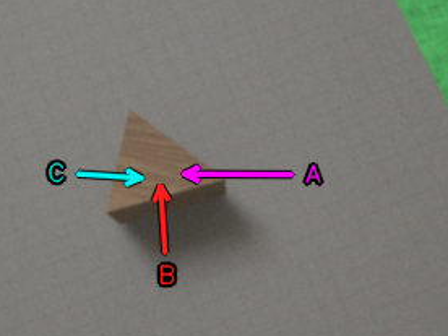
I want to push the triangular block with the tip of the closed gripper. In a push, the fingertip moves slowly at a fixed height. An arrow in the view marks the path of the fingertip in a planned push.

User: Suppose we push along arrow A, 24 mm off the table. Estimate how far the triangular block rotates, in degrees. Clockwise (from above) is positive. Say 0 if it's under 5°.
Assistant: 27
